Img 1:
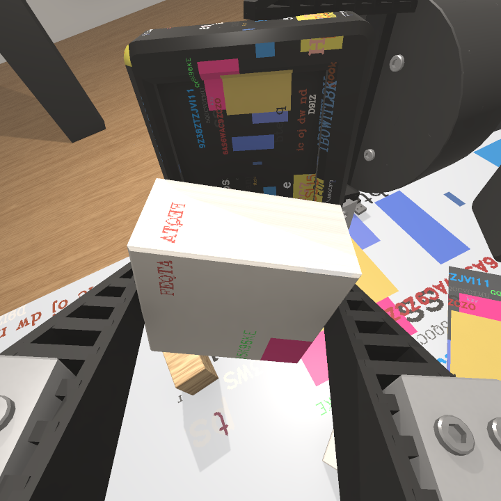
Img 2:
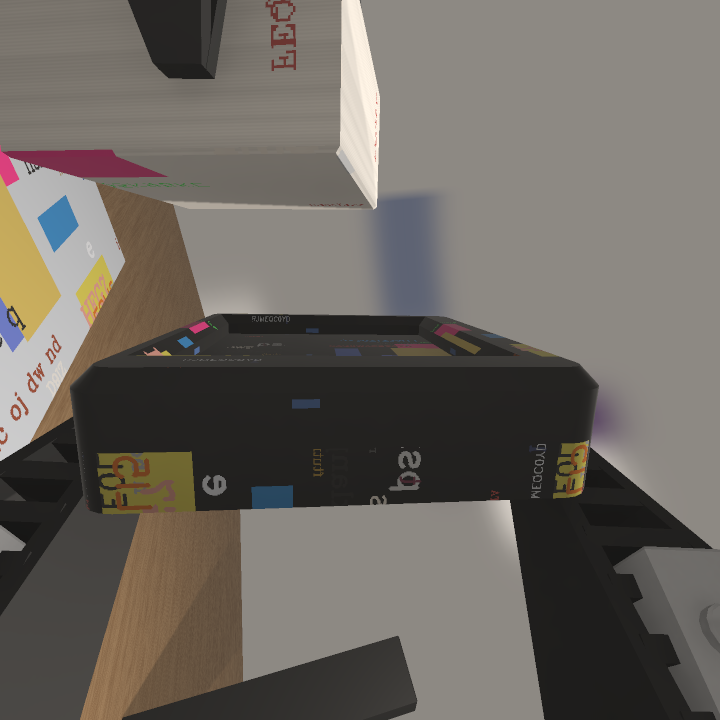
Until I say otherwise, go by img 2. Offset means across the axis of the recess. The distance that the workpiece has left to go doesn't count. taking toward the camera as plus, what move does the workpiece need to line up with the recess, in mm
+4.0 mm

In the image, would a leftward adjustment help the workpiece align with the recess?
No

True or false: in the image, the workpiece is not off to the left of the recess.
False

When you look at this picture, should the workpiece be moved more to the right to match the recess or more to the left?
right
